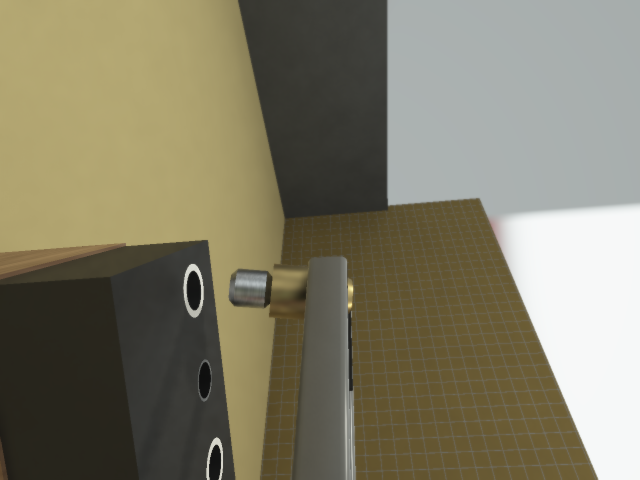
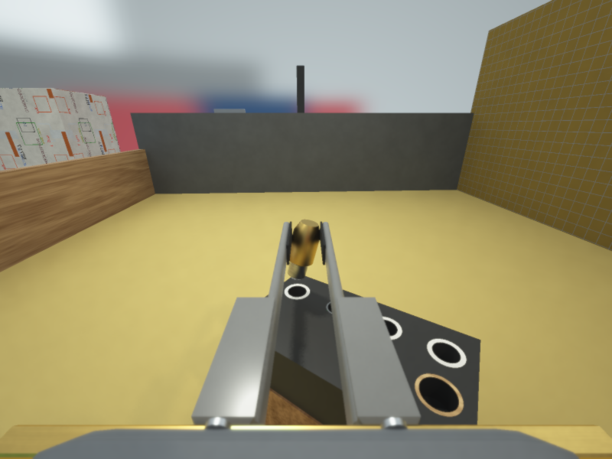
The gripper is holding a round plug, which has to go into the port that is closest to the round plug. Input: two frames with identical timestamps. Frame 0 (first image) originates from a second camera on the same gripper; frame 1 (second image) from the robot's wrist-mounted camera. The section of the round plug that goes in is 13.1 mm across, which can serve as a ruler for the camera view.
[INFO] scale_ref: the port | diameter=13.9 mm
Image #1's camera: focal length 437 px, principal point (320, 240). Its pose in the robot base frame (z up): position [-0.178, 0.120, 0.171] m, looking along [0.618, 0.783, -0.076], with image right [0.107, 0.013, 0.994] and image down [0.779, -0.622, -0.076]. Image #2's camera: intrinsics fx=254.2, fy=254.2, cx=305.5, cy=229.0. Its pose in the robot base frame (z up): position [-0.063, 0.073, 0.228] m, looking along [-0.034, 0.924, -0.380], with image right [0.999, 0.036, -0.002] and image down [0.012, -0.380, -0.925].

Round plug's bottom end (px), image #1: (230, 286)
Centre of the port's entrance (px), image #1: (194, 290)
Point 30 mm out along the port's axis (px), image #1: (279, 284)
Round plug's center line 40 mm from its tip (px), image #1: (345, 296)
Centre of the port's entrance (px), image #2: (297, 291)
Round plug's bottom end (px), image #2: (295, 276)
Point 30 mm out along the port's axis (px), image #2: (296, 255)
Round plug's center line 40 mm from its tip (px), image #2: (309, 225)
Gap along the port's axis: 13.2 mm
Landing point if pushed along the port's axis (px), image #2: (296, 291)
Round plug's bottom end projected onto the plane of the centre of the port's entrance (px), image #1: (193, 289)
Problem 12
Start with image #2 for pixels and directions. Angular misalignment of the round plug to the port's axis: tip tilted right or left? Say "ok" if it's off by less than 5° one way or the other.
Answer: Left
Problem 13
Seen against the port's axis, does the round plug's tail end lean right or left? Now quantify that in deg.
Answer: Right, 14°
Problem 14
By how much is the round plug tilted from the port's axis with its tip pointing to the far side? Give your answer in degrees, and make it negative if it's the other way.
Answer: 0
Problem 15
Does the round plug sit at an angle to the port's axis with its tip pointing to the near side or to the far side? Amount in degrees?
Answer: 0°
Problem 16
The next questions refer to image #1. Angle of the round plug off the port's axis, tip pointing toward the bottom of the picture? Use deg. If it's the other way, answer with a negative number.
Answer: -9
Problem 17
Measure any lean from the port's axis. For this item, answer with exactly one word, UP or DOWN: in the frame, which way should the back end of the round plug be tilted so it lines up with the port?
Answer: UP
